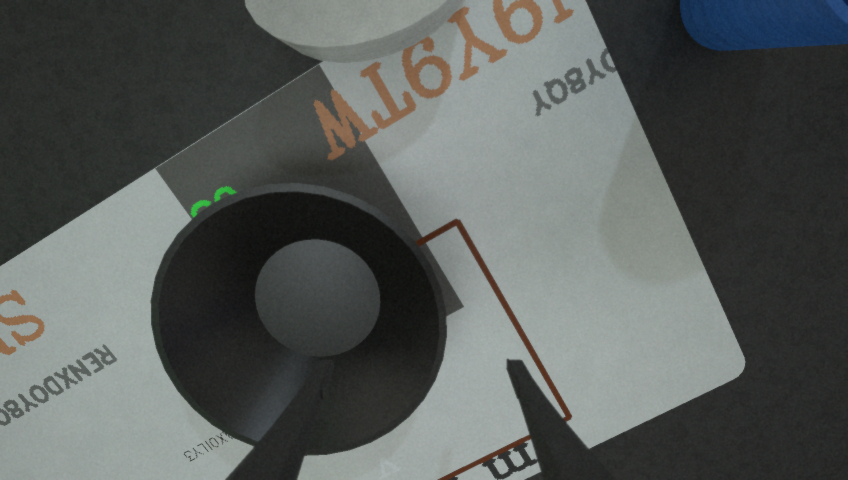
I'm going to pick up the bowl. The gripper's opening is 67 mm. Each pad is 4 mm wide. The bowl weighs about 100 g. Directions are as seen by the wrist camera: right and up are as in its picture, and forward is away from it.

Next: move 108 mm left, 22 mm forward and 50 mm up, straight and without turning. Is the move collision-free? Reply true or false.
true
